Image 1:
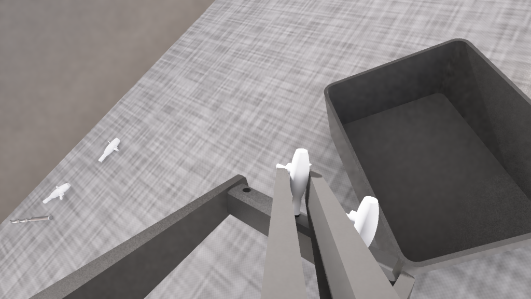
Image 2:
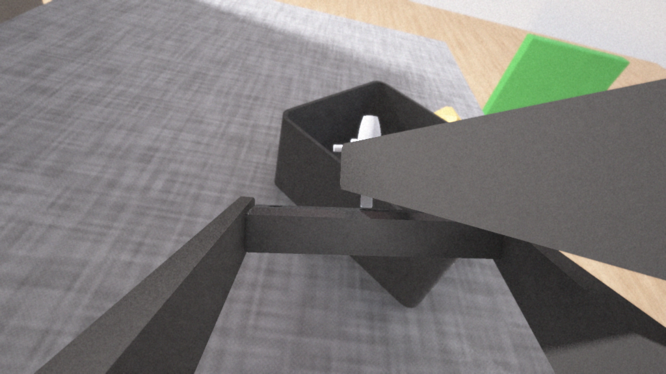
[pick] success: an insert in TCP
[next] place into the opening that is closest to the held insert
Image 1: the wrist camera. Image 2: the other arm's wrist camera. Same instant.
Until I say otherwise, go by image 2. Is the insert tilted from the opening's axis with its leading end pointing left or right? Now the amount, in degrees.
0°

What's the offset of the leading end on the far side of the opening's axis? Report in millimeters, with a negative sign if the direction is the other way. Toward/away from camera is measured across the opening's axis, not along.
0.0

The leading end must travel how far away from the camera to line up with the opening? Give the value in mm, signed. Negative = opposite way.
0.0

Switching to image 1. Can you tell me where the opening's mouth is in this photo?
(295, 214)

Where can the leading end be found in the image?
(295, 212)

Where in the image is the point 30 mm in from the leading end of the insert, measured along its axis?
(300, 159)

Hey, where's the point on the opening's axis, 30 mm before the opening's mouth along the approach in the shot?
(301, 161)

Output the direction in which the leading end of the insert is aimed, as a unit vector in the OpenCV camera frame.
[-0.04, 0.93, 0.36]

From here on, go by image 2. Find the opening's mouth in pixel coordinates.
(366, 209)

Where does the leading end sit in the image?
(366, 207)

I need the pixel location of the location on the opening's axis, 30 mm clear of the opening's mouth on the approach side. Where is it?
(370, 131)

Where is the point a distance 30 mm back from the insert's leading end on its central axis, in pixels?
(370, 129)

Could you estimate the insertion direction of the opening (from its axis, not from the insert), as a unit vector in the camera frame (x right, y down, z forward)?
[-0.04, 1.00, 0.04]

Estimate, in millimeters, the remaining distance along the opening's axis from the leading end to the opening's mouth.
0.9 mm

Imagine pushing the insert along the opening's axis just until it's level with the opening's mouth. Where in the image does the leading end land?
(366, 209)

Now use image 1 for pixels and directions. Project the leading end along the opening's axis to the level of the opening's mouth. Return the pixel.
(295, 214)

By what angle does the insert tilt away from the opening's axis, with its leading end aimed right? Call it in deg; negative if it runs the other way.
0

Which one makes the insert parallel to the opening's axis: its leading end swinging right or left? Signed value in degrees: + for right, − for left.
0
